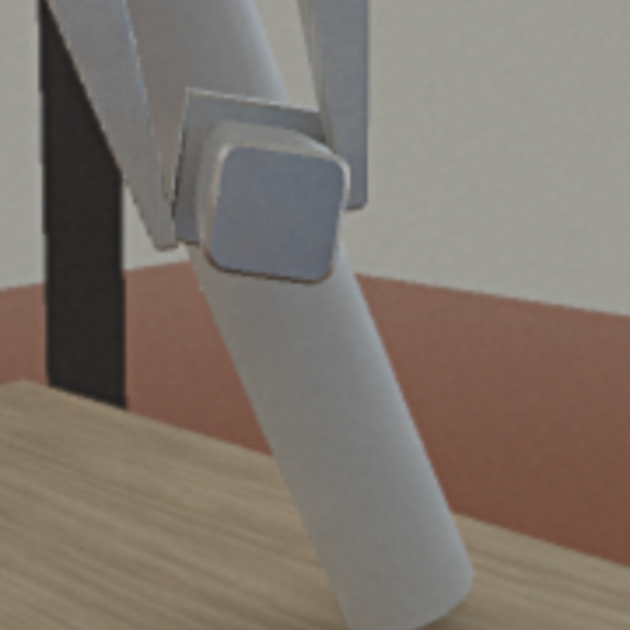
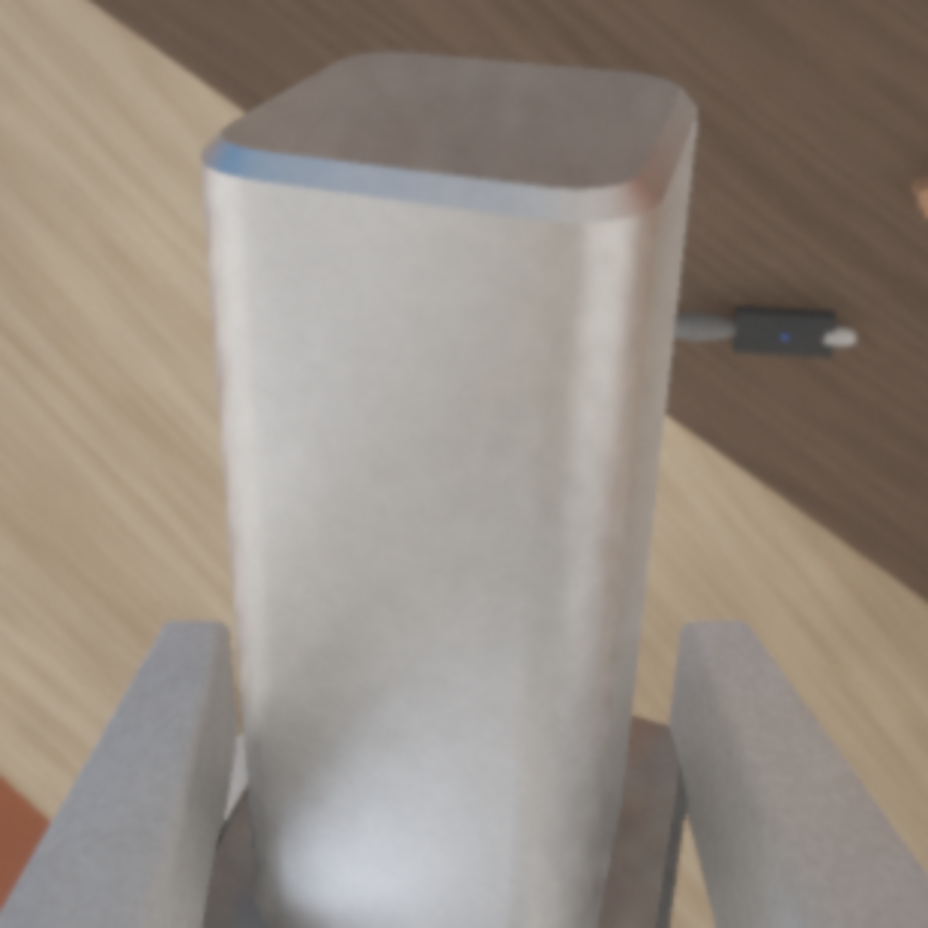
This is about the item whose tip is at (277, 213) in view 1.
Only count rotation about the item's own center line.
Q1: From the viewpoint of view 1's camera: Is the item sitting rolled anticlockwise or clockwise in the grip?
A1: clockwise
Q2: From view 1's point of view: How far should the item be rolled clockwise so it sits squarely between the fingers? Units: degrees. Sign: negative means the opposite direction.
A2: -21
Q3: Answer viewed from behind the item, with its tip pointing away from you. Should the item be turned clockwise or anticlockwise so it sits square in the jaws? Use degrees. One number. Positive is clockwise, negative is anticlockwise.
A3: 21
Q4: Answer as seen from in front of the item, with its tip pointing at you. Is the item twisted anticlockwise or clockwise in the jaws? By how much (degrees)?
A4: clockwise, 21 deg
